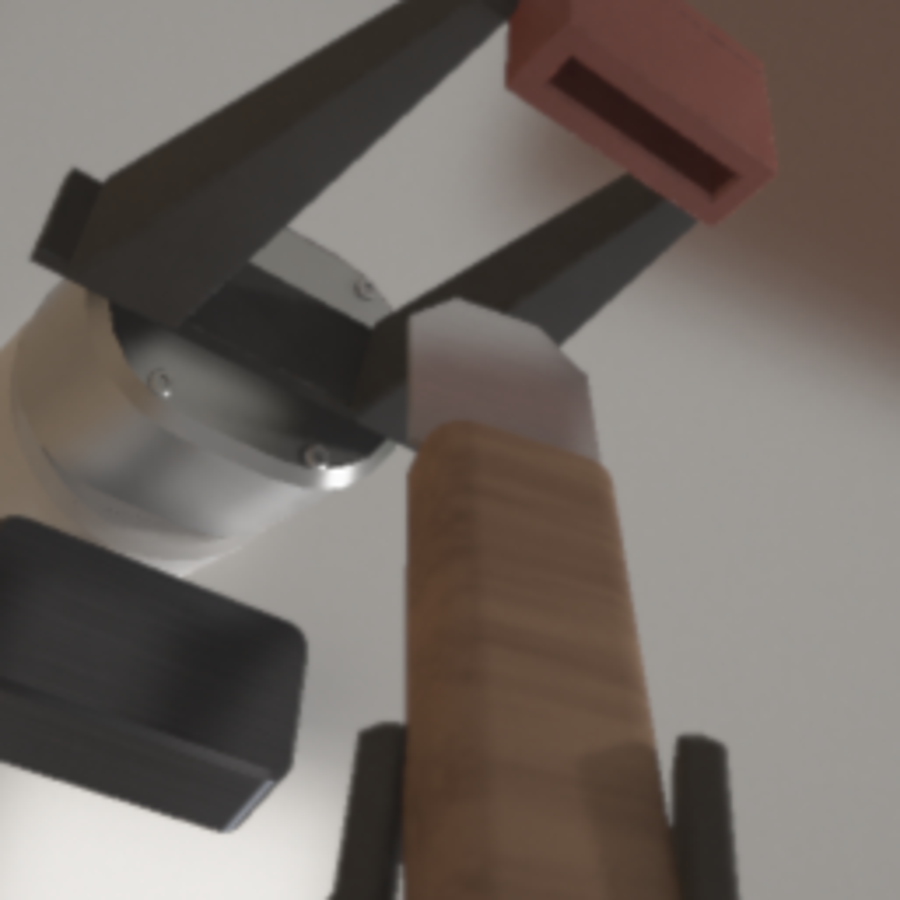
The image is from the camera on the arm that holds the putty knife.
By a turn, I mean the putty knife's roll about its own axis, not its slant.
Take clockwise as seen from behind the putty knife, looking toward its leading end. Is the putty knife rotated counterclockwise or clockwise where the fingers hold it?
Clockwise
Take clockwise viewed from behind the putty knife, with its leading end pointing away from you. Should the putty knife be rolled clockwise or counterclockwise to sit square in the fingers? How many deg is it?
24° counterclockwise
